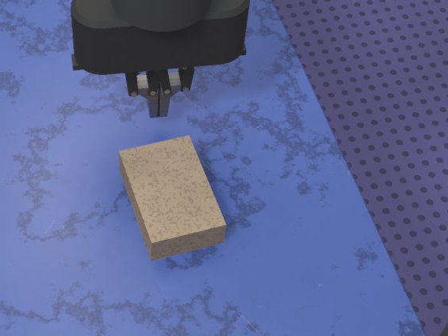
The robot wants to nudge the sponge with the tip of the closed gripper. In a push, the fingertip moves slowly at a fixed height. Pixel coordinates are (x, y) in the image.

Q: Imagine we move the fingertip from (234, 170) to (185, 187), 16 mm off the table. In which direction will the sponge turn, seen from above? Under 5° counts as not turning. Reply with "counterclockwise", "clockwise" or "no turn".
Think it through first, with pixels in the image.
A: In the image, it goes mostly left.
The center of mass is at (170, 196).
The push's line passes through the center of mass.
Pushing left, through the center of mass, slides it with almost no turn.
Answer: no turn
